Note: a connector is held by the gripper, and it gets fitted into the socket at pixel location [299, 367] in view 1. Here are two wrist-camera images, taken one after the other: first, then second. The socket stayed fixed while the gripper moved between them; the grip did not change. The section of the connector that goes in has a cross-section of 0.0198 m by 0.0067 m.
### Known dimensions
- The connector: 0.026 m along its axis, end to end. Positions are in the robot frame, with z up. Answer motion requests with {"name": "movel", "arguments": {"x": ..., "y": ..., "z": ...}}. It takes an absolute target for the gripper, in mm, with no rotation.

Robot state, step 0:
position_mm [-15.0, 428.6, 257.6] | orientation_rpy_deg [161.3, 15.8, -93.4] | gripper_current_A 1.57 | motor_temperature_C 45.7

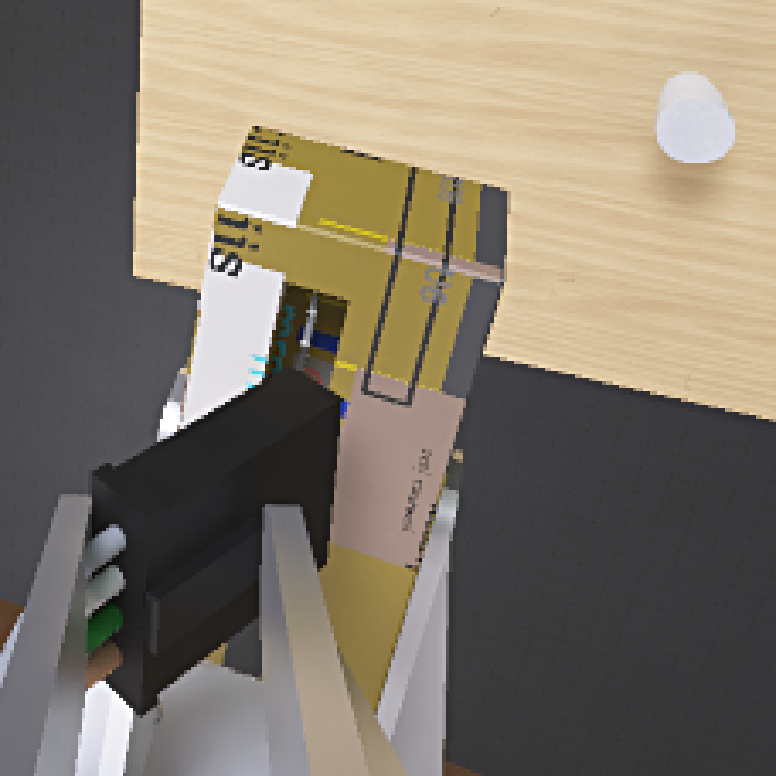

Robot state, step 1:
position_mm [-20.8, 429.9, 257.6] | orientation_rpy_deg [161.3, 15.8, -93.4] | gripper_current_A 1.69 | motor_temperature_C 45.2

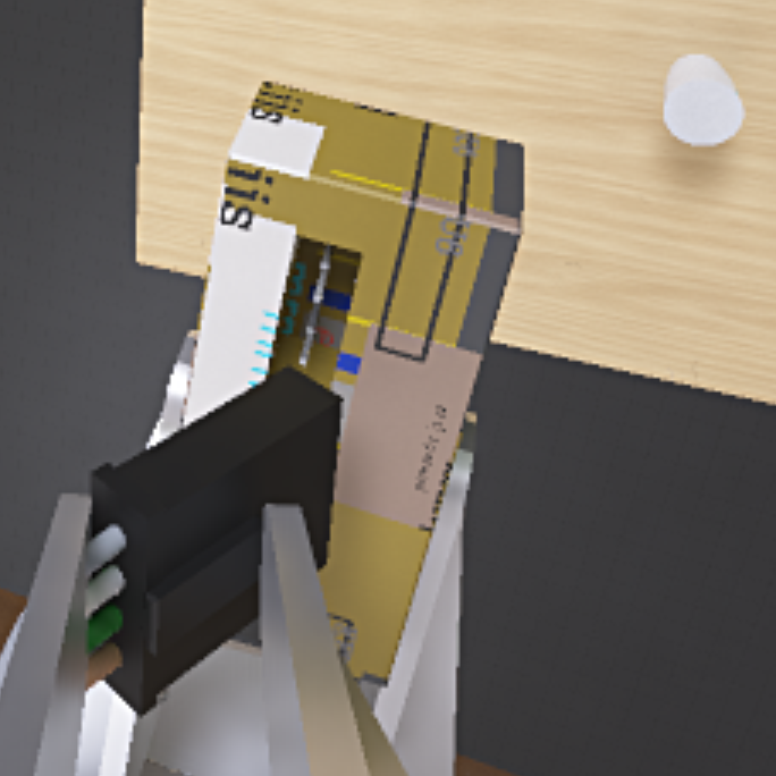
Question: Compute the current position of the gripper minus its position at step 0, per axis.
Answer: [-5.8, 1.3, 0.0]

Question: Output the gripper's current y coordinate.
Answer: 429.9 mm
